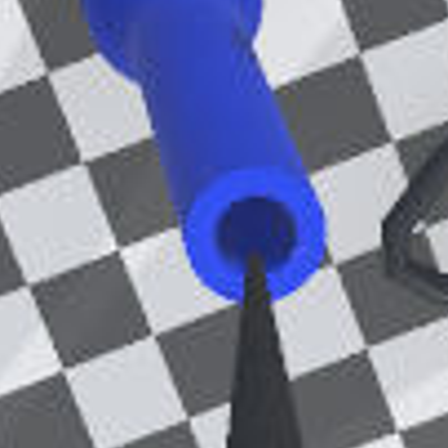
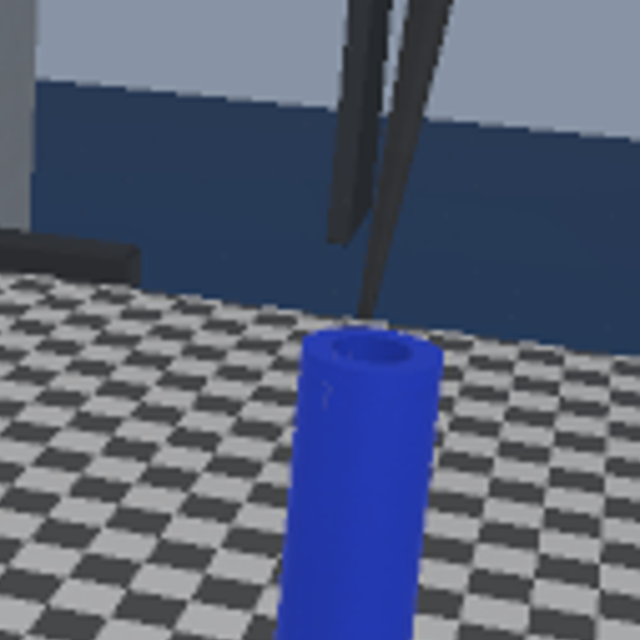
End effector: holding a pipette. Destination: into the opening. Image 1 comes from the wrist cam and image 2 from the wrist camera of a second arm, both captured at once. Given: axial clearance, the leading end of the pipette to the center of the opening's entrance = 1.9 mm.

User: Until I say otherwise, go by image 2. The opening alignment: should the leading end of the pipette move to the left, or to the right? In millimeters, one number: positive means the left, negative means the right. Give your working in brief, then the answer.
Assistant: Tip at (363, 320), opening at (372, 349)
Gap along the axis ≈ 1.9 mm
Pushed straight in, it lands at (361, 344)
Its miss has a component of 11.5 px to the left
Scale that way ≈ 13.28 px/mm
Offset = 11.5 / 13.28 = 0.9 mm
=> -0.9
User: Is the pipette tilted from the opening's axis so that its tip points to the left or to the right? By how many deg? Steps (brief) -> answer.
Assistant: Tip at (363, 320)
20 mm back along its center line: (417, 60)
If it were straight, that would be at (389, 59)
The difference has a component of 27.8 px to the right
At about 13.88 px/mm, that's 27.8 / 13.88 = 2.0 mm
Its tail end leans asin(2.0 / 20) = 6° that way, so its tip points to the left
=> Left, 6°
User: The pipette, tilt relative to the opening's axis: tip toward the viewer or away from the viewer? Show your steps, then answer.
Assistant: If it were straight, the pipette would be seen about 73° from end-on
It's seen about 76° from end-on
Its tail end leans 76 - 73 = 3° away from the viewer, so its tip points toward the viewer
=> Toward
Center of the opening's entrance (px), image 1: (256, 236)
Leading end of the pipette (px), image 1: (254, 259)
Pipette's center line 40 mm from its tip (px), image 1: (264, 443)
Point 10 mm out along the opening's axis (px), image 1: (272, 282)
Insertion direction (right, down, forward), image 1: [-0.11, -0.27, 0.96]
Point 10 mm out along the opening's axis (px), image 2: (385, 221)
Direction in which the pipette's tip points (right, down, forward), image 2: [-0.15, 0.96, 0.25]
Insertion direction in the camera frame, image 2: [-0.04, 0.96, 0.29]
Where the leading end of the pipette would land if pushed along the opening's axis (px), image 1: (251, 250)
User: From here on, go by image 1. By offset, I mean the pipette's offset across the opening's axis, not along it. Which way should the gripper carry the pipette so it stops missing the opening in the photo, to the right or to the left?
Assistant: It should carry it to the right.
